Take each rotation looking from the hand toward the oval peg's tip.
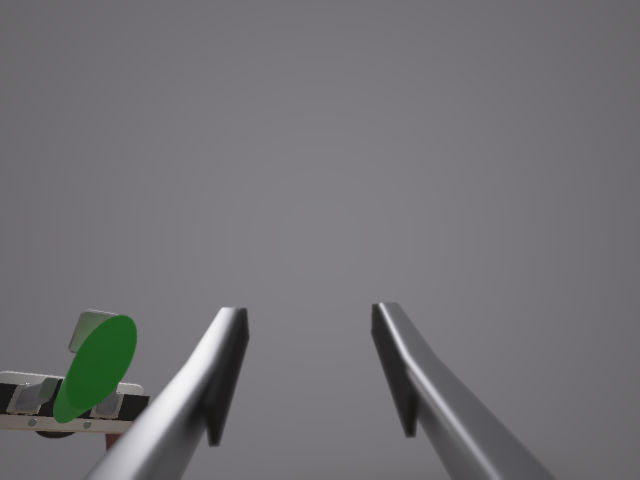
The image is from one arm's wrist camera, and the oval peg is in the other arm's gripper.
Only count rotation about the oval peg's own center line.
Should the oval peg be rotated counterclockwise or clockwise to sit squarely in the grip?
clockwise
